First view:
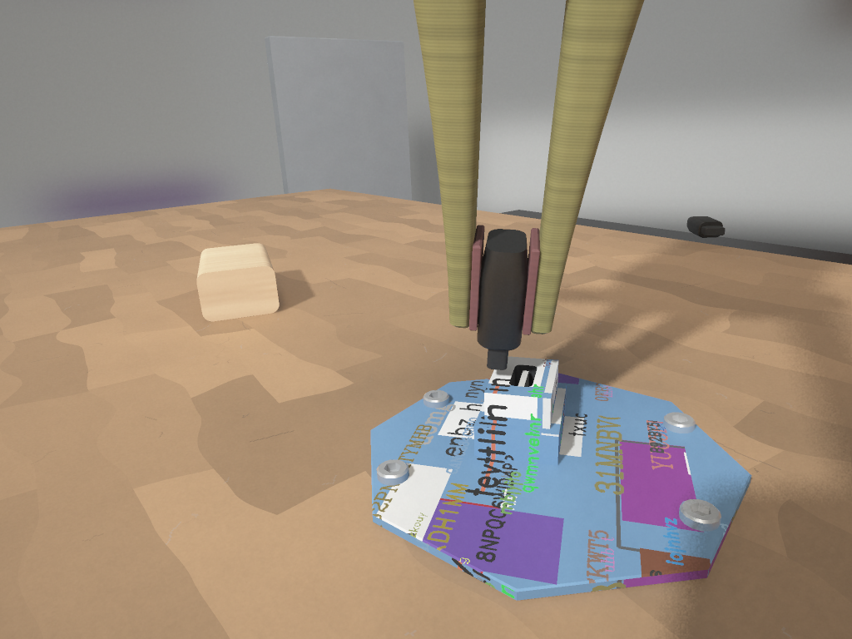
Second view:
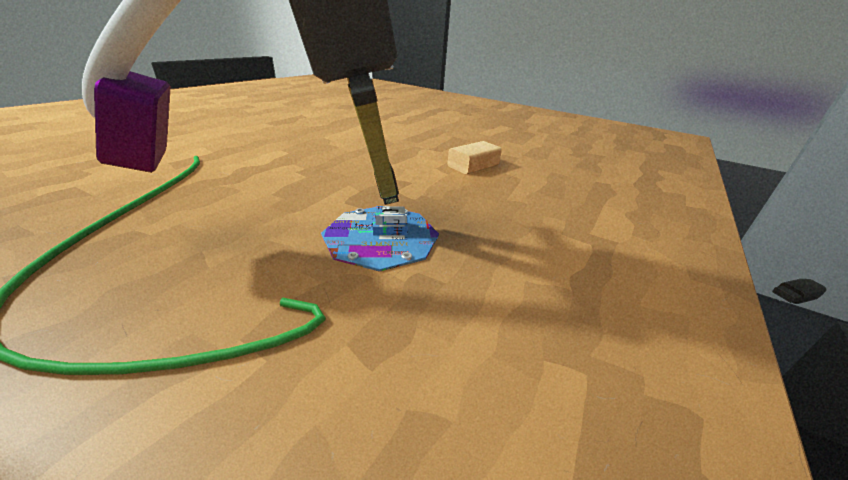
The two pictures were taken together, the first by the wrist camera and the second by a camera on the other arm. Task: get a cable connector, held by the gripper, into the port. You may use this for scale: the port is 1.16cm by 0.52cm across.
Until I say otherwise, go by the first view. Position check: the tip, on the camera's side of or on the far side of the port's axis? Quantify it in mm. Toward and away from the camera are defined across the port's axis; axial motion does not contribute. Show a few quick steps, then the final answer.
The first view: tip at (497, 355), port at (523, 375)
The second view: tip at (391, 201), port at (390, 210)
Let g be the gap along the axis, d the offset away from the first view's camera, and s the offset to the right in the first view
s ≈ -5.9 mm
In the first view it looks 4.3 mm out along the axis: 0.91 g + 0.42 d + 0.01 s = 4.3
In the second view it looks 0.7 mm across the axis (right is positive): 0.99 d + 0.15 s = 0.7
Solving: g = 4.1 mm, d = 1.6 mm
Answer: 1.6 mm to the far side
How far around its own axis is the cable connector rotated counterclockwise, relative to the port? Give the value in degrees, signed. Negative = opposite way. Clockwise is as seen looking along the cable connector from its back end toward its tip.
+8
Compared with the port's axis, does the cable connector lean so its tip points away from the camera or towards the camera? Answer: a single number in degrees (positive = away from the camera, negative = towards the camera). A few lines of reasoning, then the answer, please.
If it were straight, the cable connector would be seen about 67° from end-on
It's seen about 53° from end-on
Its back end leans 67 - 53 = 14° towards the camera, so its tip points away from the camera
Answer: +14
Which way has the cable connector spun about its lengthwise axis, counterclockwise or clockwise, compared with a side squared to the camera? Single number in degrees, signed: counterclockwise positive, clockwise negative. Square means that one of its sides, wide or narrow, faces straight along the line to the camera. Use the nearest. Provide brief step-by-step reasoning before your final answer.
Across its tip, its midline runs from (487, 355) to (507, 356)
Square to the camera, that would run from (487, 355) to (507, 356)
So it's rolled about 0°
Answer: 0
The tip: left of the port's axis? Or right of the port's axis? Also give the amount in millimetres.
5.9 mm left
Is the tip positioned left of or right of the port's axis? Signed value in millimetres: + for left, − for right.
+5.9
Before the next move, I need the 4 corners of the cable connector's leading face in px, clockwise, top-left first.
(489, 341), (508, 343), (506, 371), (486, 369)
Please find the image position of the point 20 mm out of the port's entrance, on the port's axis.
(524, 292)
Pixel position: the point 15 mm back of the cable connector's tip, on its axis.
(502, 300)
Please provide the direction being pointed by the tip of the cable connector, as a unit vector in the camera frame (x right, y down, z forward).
[0.01, 0.84, 0.55]
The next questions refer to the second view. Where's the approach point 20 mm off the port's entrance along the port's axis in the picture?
(390, 184)
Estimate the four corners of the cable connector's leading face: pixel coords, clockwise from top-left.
(383, 202), (398, 198), (399, 201), (384, 205)
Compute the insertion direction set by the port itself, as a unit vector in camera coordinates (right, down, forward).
[-0.06, 0.84, 0.54]
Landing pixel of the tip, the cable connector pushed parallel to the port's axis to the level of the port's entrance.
(391, 206)
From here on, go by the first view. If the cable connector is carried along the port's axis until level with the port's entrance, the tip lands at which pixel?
(497, 371)
